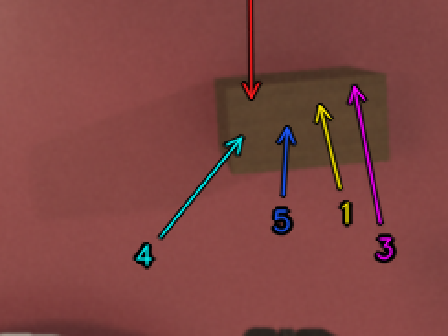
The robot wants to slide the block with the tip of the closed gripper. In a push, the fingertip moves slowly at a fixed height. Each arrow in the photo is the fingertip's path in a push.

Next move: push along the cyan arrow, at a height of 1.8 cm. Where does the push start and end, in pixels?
From (160, 236) to (241, 138)

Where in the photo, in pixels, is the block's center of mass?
(294, 116)

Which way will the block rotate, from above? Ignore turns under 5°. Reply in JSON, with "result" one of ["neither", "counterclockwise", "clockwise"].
{"result": "clockwise"}
